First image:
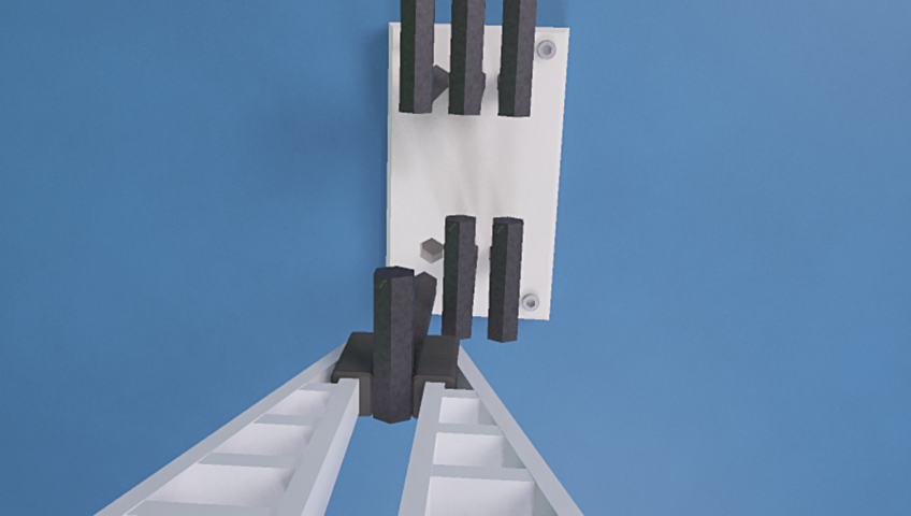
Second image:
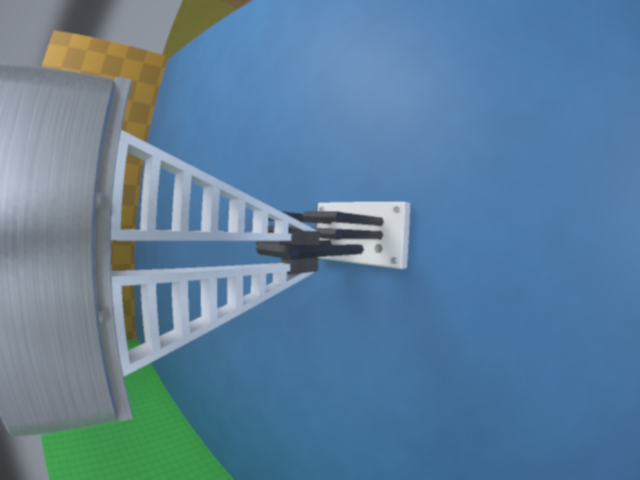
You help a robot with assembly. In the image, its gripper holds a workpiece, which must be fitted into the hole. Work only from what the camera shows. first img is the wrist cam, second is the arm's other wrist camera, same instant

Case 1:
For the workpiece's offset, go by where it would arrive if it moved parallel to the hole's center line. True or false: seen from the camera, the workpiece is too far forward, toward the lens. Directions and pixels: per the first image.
False

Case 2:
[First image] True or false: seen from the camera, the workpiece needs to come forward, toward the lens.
True

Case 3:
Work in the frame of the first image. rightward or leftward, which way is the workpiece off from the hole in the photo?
rightward
